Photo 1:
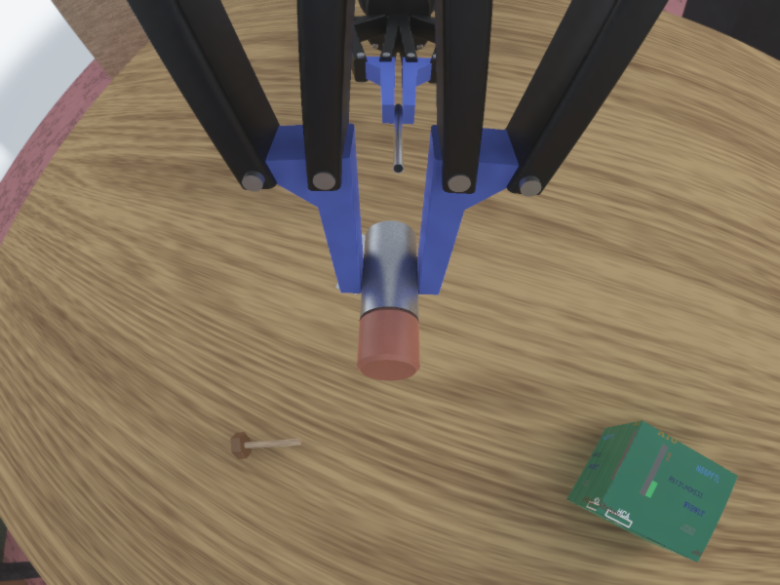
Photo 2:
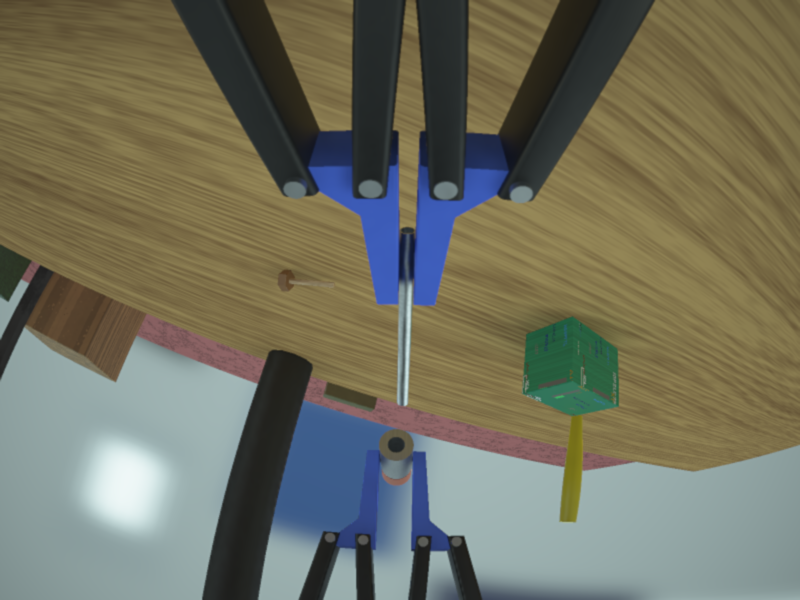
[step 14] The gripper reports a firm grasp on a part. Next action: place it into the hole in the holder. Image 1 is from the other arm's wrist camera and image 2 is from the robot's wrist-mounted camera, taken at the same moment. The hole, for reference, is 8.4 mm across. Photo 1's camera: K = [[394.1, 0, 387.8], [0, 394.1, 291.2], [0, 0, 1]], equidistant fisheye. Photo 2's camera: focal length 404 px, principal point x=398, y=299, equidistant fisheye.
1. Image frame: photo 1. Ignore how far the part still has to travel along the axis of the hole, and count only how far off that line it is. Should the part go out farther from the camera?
No
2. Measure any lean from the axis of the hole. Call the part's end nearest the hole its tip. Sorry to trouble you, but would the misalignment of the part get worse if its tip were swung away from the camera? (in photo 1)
No
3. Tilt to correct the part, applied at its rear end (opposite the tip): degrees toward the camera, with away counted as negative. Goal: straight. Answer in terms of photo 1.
10°
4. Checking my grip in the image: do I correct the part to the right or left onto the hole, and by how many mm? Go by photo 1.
Left, 3 mm
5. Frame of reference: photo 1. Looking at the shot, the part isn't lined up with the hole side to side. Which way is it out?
Right
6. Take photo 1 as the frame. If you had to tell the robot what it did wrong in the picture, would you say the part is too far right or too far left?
I'd say it's too far right.
